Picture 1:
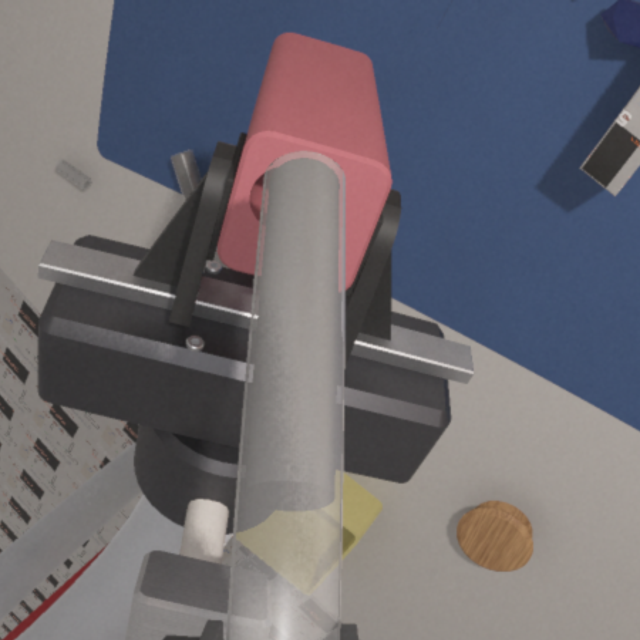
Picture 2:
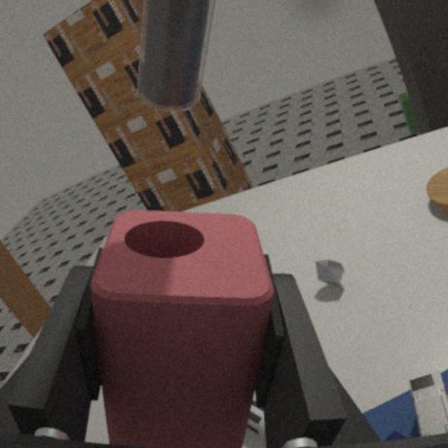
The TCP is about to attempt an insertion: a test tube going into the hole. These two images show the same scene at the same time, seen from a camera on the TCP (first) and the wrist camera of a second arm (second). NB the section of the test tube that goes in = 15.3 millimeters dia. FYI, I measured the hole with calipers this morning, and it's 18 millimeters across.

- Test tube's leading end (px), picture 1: (305, 177)
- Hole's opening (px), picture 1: (287, 200)
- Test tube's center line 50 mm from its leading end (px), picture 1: (293, 416)
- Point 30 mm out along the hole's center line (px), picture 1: (280, 268)
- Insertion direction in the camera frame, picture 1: [0.02, -0.66, 0.75]
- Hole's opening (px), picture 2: (164, 237)
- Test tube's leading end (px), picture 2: (168, 97)
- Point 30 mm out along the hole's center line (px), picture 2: (166, 104)
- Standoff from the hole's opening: 28 mm
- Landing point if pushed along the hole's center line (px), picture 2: (166, 203)
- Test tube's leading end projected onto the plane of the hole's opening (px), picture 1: (309, 124)
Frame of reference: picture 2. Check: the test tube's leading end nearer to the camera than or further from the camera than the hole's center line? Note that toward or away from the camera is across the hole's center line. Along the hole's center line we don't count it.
Further
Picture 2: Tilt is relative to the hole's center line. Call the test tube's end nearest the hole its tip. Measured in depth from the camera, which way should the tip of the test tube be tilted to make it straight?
Toward the camera
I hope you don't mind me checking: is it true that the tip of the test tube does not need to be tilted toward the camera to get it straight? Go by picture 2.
No
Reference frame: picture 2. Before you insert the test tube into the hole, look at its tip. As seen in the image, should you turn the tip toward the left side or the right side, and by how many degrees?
The right side, 4 degrees
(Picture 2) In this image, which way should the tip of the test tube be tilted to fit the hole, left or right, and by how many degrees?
Right, 4 degrees
